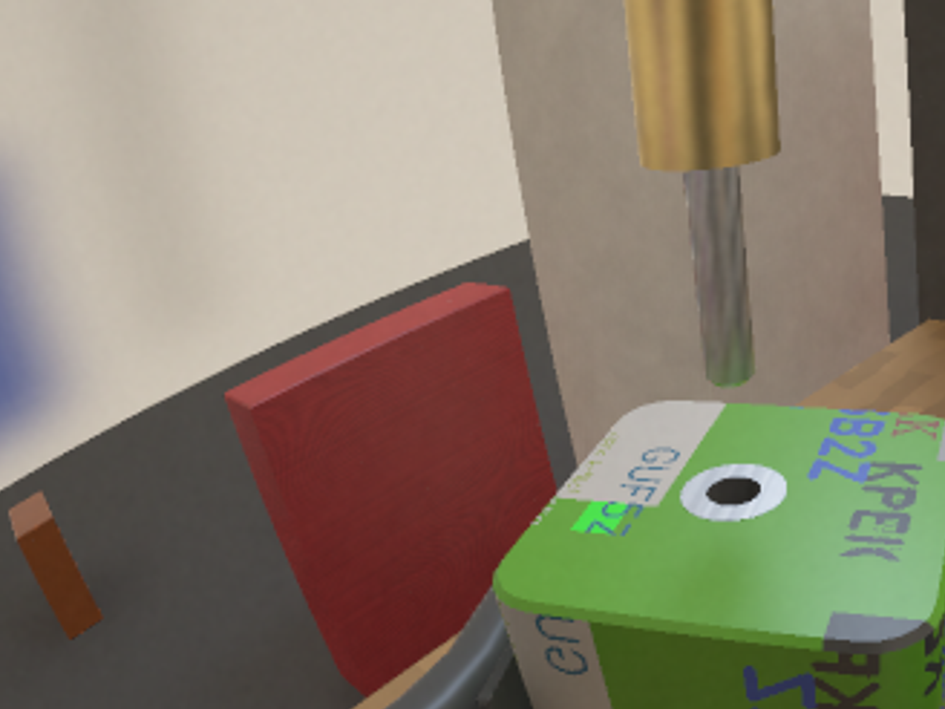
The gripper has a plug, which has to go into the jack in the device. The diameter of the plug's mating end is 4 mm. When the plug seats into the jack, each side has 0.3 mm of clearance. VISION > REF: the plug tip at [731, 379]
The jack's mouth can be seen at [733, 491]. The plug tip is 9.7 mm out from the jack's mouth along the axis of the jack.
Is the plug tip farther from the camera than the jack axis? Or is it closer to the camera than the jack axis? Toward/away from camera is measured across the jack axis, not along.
farther

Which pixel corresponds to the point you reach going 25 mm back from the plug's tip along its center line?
[702, 59]

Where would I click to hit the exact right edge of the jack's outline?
[761, 488]

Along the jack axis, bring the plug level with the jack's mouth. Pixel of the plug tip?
[742, 485]

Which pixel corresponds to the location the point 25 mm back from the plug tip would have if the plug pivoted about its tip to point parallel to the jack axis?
[705, 58]
